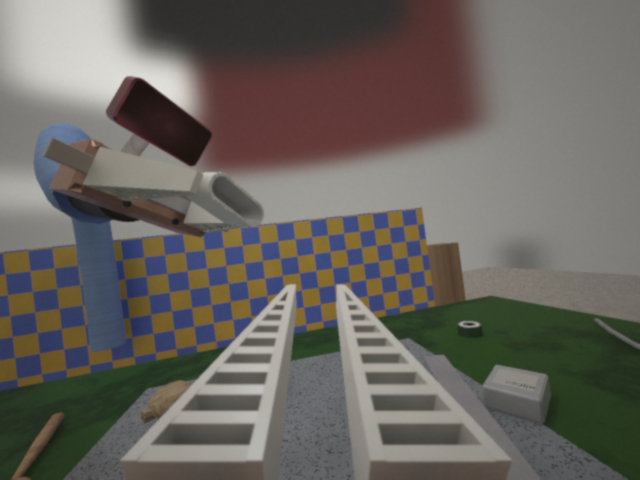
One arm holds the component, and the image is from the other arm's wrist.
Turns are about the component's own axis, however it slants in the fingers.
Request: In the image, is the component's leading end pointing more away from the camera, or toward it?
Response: Toward

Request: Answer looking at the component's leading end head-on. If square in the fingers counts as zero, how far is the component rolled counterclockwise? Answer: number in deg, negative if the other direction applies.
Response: -9
